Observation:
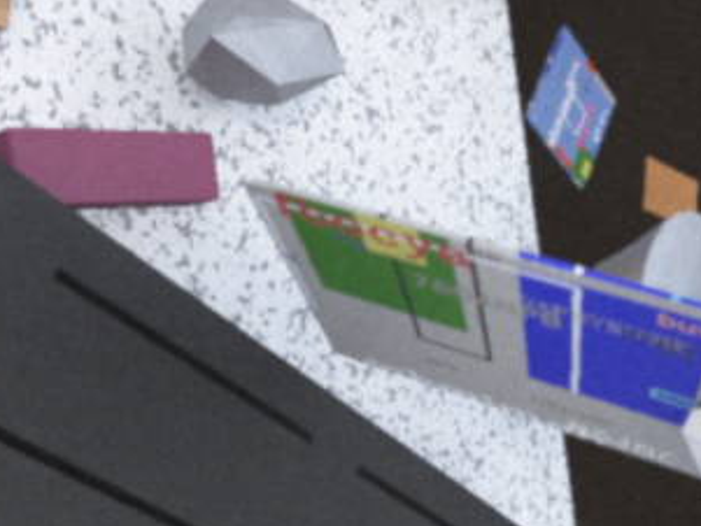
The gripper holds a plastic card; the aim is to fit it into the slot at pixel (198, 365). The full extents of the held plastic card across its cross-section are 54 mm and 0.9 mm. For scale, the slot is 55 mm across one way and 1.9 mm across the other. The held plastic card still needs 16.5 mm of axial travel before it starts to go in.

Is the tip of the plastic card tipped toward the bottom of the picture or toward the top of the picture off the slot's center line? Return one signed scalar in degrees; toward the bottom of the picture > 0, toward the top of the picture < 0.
-21

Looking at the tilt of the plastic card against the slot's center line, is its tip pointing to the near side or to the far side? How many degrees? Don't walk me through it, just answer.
24 degrees to the near side

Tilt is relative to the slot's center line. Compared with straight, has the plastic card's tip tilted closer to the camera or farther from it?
Closer to the camera.

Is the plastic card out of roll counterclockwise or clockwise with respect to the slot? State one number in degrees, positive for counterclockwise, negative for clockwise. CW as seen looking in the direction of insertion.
0

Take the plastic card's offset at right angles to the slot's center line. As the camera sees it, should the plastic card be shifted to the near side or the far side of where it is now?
the near side

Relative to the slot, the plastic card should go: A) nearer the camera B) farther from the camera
A

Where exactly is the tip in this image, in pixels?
(295, 278)

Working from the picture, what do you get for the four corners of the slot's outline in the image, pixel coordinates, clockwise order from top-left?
(60, 268), (313, 433), (309, 443), (55, 279)

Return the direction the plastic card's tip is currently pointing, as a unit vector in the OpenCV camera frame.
[-0.89, -0.31, 0.33]
